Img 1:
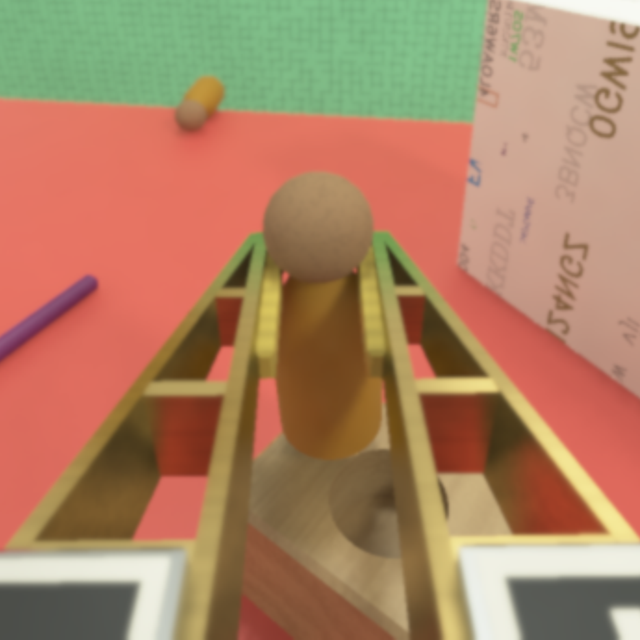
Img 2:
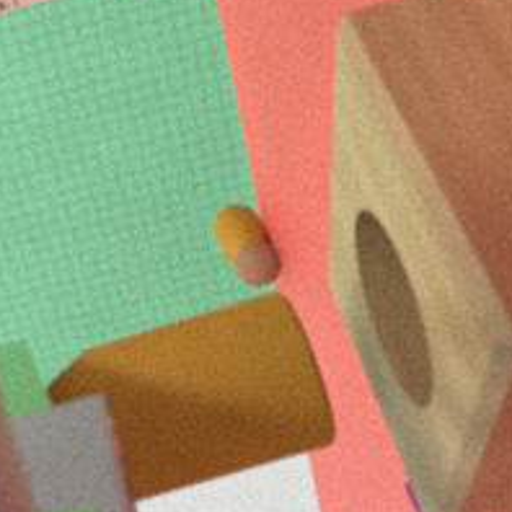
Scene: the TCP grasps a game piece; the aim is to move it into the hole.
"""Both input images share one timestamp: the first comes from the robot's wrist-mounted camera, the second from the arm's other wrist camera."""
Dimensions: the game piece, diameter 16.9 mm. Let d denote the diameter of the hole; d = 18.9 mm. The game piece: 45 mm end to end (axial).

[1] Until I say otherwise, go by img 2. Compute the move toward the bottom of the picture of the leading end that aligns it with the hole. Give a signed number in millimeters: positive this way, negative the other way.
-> -3.6
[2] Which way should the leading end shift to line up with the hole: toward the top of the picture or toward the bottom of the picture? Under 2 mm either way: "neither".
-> Up
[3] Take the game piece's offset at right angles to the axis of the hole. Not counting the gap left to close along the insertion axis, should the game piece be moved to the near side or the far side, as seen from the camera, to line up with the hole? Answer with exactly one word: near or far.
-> near
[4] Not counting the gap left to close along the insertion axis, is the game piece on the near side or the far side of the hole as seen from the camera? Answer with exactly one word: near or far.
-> far
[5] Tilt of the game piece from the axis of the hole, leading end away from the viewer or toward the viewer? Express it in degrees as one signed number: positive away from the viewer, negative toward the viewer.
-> 1
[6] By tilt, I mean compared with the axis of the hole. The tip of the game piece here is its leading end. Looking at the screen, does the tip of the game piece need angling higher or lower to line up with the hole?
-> Lower
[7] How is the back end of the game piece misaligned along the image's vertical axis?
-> Tilted down
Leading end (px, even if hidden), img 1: [331, 417]
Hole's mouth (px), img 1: [388, 499]
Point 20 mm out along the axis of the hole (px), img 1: [394, 407]
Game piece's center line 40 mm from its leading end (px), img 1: [317, 213]
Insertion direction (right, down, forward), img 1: [0.01, 0.88, 0.47]
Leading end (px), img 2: [306, 365]
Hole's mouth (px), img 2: [390, 307]
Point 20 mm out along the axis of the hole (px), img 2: [179, 358]
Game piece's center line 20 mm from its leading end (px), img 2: [125, 419]
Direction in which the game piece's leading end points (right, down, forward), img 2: [0.95, -0.31, -0.08]
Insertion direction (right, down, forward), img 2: [0.96, -0.25, -0.10]
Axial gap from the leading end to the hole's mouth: 7.1 mm
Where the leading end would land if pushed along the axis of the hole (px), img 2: [373, 349]
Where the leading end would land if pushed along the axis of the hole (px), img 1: [331, 447]
